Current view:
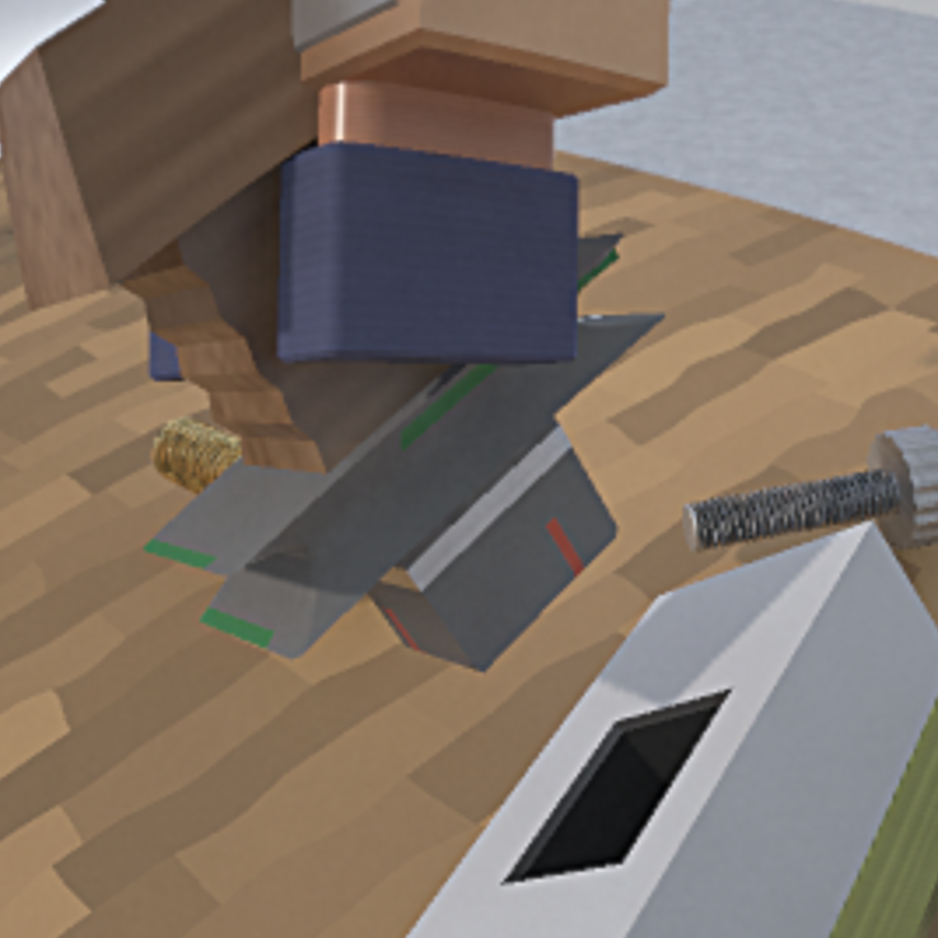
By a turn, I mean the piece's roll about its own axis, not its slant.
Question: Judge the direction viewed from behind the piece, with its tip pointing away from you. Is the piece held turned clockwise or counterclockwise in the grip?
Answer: Clockwise
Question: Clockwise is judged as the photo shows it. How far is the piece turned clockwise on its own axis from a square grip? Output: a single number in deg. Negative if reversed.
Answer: +4
